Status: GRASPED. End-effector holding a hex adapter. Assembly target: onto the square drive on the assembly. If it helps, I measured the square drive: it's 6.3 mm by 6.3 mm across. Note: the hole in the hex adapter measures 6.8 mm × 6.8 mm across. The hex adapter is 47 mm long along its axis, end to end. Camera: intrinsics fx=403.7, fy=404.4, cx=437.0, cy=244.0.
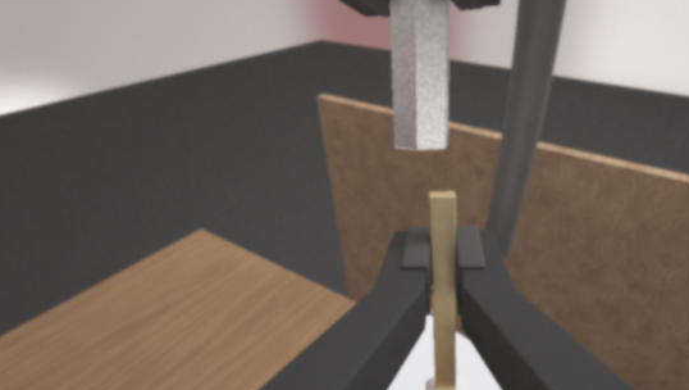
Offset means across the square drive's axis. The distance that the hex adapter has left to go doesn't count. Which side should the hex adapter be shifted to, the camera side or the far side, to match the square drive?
The camera side, 3 mm.
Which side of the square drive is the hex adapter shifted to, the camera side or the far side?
The far side, 3 mm.
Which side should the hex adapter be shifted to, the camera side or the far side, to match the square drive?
The camera side, 3 mm.
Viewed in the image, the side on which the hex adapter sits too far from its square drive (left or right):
Left
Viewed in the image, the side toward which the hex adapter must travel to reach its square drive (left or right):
Right
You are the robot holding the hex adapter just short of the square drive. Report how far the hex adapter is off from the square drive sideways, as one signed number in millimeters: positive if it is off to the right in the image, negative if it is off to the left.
-5 mm
